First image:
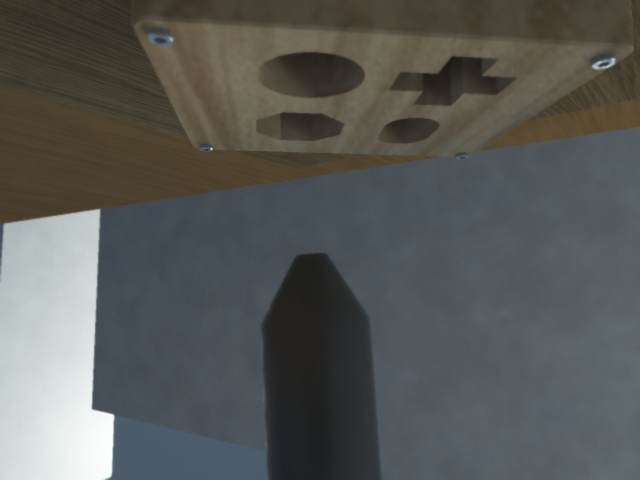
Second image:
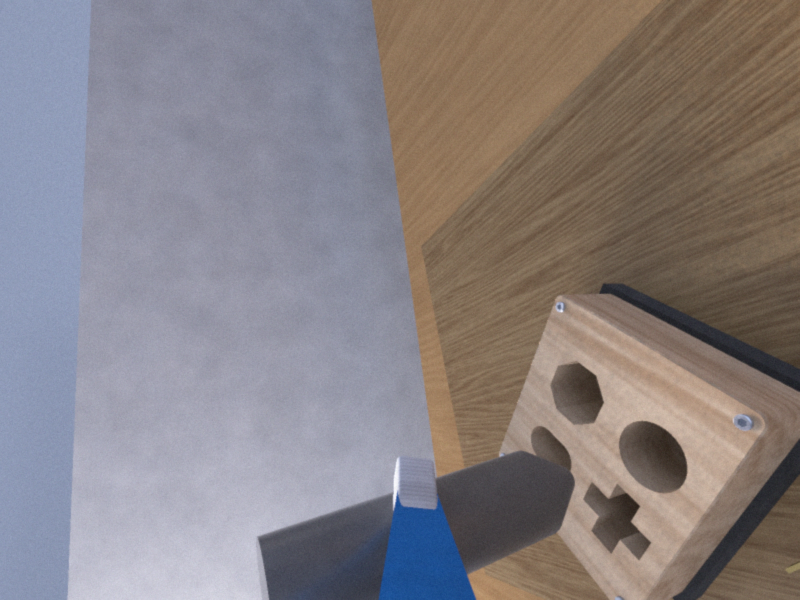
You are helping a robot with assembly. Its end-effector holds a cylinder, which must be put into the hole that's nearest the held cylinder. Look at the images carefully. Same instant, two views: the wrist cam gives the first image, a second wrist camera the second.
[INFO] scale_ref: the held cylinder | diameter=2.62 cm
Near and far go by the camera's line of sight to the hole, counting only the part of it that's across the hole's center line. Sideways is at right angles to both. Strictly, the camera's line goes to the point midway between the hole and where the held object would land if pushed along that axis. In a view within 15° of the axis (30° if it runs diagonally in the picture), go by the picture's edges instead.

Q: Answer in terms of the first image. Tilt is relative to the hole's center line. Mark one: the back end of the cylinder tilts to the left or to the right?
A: right
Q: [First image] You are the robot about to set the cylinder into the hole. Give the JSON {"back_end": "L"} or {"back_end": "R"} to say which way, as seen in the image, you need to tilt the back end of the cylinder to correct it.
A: {"back_end": "L"}
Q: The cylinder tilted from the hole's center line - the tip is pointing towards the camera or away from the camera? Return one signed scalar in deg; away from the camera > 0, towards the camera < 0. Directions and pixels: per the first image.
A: 2
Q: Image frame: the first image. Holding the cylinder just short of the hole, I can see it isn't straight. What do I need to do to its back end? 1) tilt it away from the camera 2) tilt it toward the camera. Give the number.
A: 1
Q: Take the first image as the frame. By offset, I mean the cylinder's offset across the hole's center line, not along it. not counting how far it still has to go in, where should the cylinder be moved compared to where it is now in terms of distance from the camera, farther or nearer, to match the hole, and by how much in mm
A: nearer, 1.0 mm
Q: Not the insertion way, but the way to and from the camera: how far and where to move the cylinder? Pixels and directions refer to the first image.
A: 1.0 mm closer to the camera
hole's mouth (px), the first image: (311, 77)
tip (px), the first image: (311, 255)
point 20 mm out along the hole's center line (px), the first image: (310, 156)
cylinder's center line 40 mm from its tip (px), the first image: (321, 426)
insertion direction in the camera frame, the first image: [0.00, -1.00, 0.10]
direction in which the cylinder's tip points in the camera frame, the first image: [-0.06, -0.99, 0.13]
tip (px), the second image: (565, 478)
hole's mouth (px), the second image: (650, 456)
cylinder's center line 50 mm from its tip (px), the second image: (443, 526)
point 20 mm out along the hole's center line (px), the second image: (616, 466)
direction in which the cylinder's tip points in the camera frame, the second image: [0.89, -0.10, 0.44]
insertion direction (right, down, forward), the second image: [0.90, -0.03, 0.43]
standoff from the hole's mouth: 44.3 mm
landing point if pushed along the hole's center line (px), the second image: (648, 454)
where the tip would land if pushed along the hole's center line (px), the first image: (311, 79)
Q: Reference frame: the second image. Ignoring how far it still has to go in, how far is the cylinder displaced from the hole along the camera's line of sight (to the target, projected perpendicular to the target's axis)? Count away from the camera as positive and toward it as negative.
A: +0.7 mm
